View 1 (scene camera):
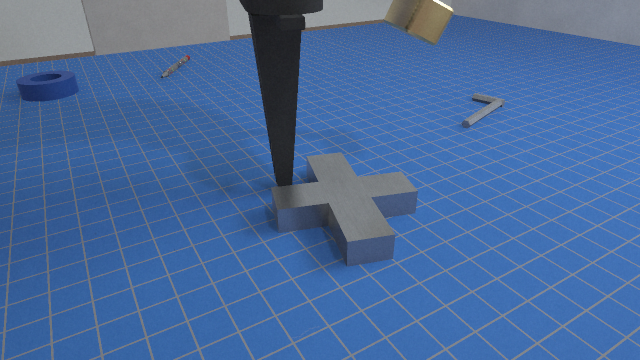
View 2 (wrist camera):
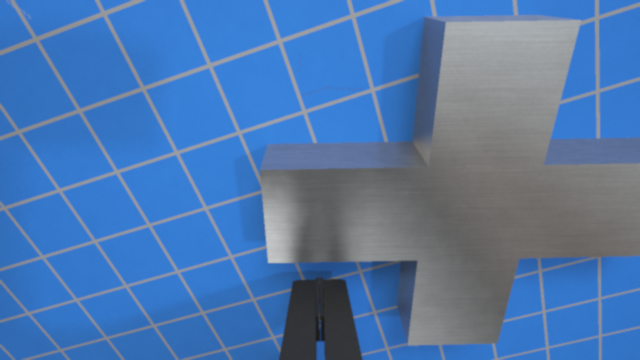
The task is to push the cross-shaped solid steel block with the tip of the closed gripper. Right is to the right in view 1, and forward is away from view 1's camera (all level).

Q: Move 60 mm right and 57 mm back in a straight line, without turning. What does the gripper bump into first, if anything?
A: The cross-shaped solid steel block
